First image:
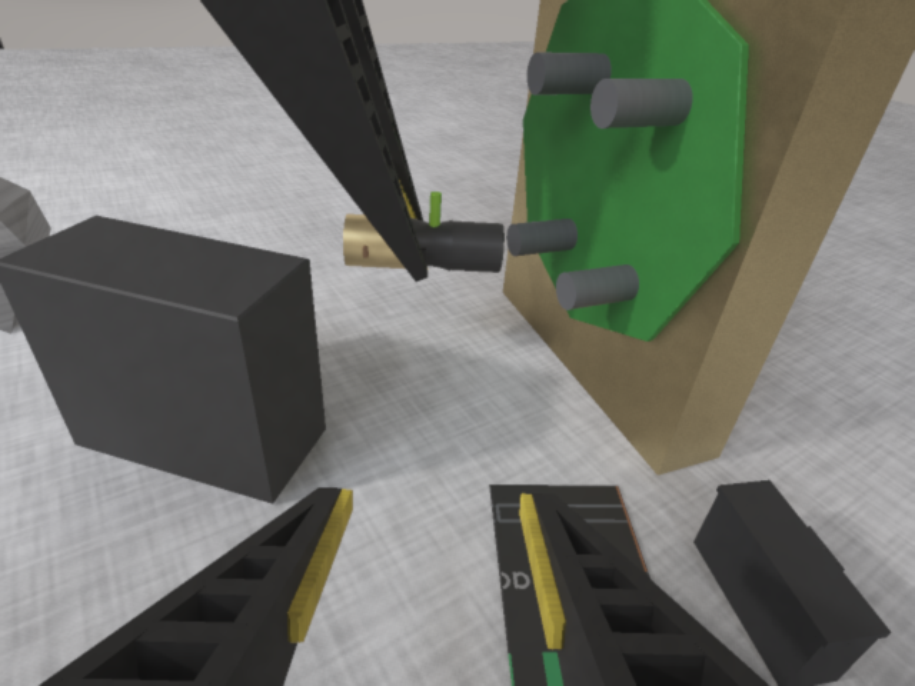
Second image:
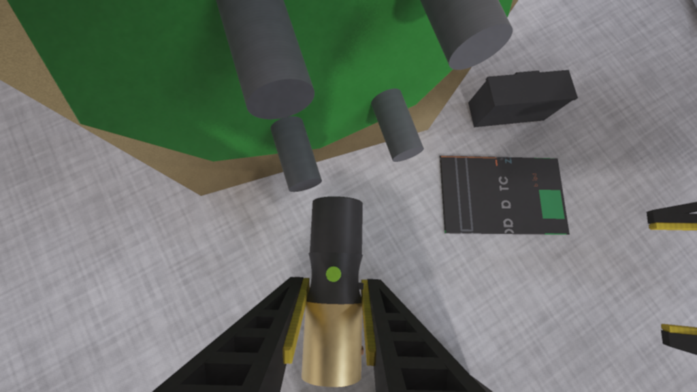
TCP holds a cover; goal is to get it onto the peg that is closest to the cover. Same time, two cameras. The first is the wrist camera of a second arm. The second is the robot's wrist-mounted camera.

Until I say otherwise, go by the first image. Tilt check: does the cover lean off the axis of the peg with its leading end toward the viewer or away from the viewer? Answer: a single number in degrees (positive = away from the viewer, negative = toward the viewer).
-18

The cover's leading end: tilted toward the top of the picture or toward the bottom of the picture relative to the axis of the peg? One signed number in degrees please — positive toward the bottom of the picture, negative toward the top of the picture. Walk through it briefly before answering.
Leading end at [501, 248]
30 mm back along its center line: [407, 243]
If it were straight, that would be at [411, 258]
The difference has a component of 15.7 px toward the top of the picture
At about 3.26 px/mm, that's 15.7 / 3.26 = 4.8 mm
Its rear end leans asin(4.8 / 30) = 9° that way, so its leading end points toward the bottom of the picture
So: 9

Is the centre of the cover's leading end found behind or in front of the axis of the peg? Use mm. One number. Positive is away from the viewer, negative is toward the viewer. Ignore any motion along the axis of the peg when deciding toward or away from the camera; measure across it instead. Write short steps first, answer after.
The first image: leading end at [501, 248], peg at [513, 240]
The second image: leading end at [337, 201], peg at [305, 185]
Let g be the gap along the axis, d the offset away from the first image's camera, and s the offset downward in the first image
s ≈ 2.2 mm
In the first image it looks 4.2 mm out along the axis: 0.9 g + 0.44 d = 4.2
In the second image it looks 8.0 mm across the axis (right is positive): -0.89 d + 0.46 s = 8.0
Solving: g = 8.5 mm, d = -7.9 mm
So: -7.9
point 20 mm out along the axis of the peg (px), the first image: [458, 246]
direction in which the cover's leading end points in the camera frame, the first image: [1.00, 0.04, 0.06]
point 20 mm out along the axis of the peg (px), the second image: [324, 245]
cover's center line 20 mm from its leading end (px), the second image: [335, 267]
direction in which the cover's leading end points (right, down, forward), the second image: [0.03, -0.97, 0.23]
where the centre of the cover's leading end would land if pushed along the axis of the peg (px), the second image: [329, 176]
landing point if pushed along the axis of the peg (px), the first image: [524, 245]

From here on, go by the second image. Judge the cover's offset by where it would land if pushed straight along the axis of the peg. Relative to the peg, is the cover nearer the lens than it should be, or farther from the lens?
Nearer

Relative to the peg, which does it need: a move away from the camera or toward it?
away

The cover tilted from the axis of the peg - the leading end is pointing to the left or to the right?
right
